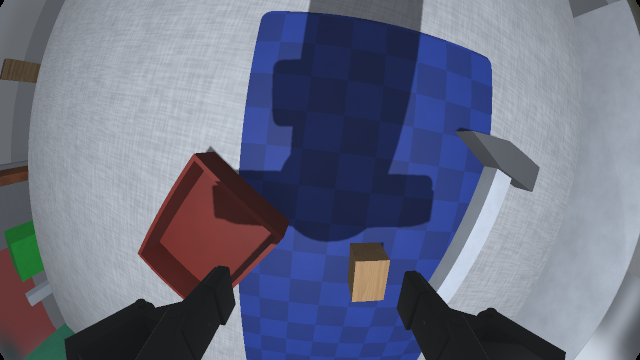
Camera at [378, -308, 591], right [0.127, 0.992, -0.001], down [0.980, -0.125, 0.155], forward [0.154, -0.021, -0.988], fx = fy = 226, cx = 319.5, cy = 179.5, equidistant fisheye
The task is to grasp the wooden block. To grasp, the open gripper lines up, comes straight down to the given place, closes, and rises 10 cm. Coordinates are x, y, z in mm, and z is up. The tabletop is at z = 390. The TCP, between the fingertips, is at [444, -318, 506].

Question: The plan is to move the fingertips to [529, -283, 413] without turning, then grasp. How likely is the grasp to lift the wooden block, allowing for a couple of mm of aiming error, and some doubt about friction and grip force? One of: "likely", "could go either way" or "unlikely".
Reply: could go either way
